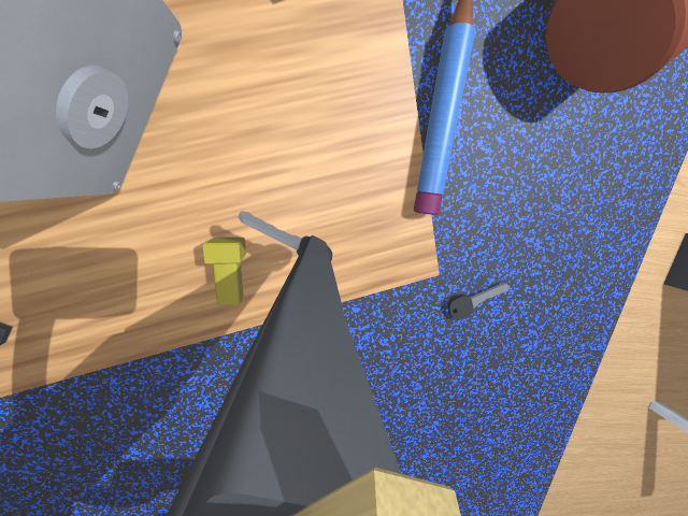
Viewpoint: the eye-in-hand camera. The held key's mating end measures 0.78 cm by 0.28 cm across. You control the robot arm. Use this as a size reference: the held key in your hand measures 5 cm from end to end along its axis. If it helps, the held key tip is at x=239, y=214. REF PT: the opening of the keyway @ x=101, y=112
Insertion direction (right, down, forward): [-0.86, -0.44, -0.26]
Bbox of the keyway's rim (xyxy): [92, 105, 109, 117]
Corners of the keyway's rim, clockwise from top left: x=95, y=105, x=109, y=110, x=106, y=117, x=92, y=113
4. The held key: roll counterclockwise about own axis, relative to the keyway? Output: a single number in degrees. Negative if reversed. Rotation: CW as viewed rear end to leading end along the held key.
22.0
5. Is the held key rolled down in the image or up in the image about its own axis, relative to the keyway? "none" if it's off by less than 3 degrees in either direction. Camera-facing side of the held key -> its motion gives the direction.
Down
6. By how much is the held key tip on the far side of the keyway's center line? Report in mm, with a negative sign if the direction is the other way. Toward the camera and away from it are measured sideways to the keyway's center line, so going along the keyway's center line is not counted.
8
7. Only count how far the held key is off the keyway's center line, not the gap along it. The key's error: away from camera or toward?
Away from the camera.
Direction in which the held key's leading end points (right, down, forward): [-0.86, -0.44, -0.26]
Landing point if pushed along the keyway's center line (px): x=100, y=144
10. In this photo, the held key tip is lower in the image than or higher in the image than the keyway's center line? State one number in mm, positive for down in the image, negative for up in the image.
12
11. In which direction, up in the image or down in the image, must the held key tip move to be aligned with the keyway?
Up
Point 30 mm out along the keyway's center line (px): x=178, y=153
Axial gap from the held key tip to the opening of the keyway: 62 mm
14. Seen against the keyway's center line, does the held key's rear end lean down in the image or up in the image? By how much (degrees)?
0.0 degrees
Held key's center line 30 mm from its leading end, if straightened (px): x=296, y=242
